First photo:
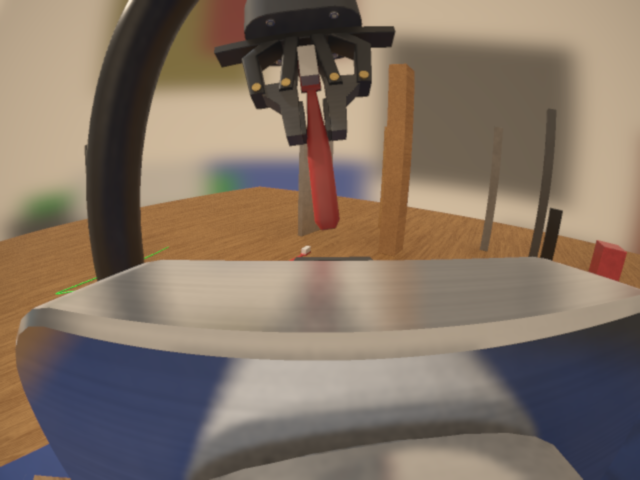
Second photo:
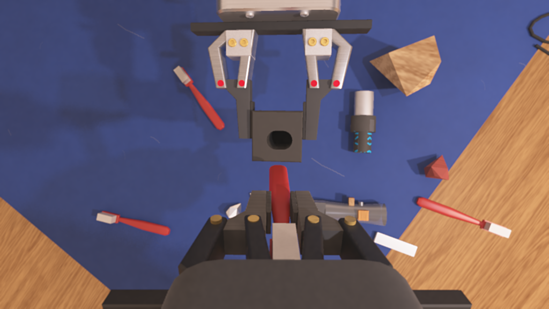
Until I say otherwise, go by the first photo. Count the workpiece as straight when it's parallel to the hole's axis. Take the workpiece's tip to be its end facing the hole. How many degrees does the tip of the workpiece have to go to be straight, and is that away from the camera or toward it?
12°, away from the camera

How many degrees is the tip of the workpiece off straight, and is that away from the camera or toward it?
12°, toward the camera

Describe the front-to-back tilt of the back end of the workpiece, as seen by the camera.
Leaning away from the camera

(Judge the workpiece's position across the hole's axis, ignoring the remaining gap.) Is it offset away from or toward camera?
Away

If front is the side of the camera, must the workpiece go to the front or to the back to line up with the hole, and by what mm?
To the front, 17.0 mm.

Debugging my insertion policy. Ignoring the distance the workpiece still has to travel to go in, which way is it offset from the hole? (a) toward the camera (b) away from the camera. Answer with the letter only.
b

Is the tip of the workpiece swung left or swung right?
It's swung right.

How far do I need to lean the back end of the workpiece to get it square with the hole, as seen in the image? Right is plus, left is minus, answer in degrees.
7°
